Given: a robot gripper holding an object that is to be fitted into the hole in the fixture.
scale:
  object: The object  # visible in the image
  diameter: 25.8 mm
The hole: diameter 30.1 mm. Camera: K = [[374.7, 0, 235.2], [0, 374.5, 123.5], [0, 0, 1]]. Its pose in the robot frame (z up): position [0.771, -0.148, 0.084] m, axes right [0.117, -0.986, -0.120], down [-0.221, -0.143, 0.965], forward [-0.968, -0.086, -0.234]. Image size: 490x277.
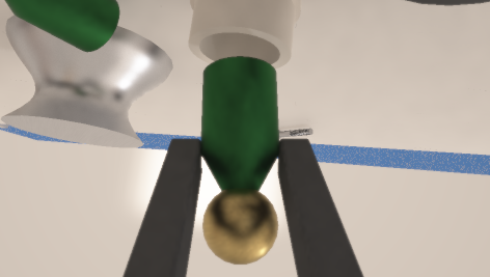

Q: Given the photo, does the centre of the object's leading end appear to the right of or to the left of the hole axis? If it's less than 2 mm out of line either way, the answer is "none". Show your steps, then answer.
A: Leading end at (239, 74), hole at (239, 52)
Gap along the axis ≈ 10.5 mm
Pushed straight in, it lands at (243, 46)
Its miss has a component of 2.9 px to the right
Scale that way ≈ 2.74 px/mm
Offset = 2.9 / 2.74 = 1.1 mm
Final answer: none
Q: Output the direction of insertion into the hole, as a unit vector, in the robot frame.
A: [0.00, 0.00, -1.00]
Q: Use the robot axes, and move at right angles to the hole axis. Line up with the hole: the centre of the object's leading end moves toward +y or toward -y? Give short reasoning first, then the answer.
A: Move to the right ≈ -1.1 mm, along [0.08, -1.00, 0.00]
Move away from the viewer ≈ 4.9 mm, along [-1.00, -0.08, 0.00]
y: -1.1 × -1.0 + 4.9 × -0.08 = 0.7 mm
Final answer: +y
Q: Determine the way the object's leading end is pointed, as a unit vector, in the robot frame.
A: [-0.12, 0.11, -0.99]
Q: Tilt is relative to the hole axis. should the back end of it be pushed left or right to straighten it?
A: left
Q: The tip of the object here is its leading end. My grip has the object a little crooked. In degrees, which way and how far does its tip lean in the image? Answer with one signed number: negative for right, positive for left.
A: 7°
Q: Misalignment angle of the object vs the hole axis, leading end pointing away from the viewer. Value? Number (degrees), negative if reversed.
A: +7
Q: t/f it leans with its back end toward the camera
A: true
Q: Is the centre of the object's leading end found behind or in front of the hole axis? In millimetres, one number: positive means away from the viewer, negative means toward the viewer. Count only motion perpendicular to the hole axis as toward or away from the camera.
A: -4.9
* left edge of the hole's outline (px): (199, 46)
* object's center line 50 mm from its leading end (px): (240, 219)
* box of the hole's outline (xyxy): [199, 32, 280, 68]
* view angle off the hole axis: 66°
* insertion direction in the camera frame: [0.12, -0.96, 0.23]
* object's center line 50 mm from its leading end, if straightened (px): (221, 219)
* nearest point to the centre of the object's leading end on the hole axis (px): (236, 78)
